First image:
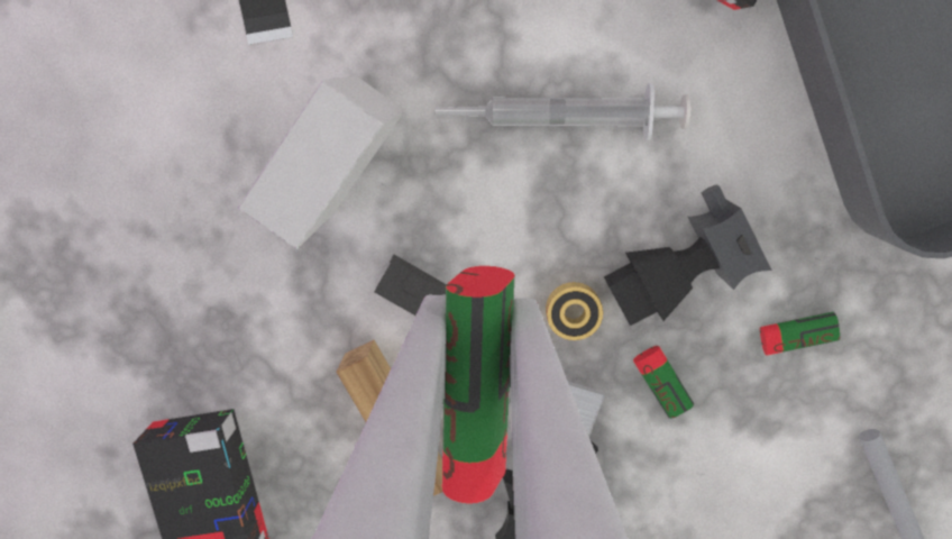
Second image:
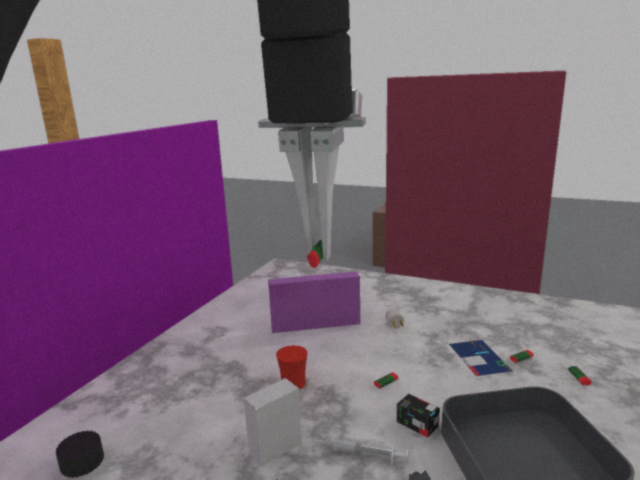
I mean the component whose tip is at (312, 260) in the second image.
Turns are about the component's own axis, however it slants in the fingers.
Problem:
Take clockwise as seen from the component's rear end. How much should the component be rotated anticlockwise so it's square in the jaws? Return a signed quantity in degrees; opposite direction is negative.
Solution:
18
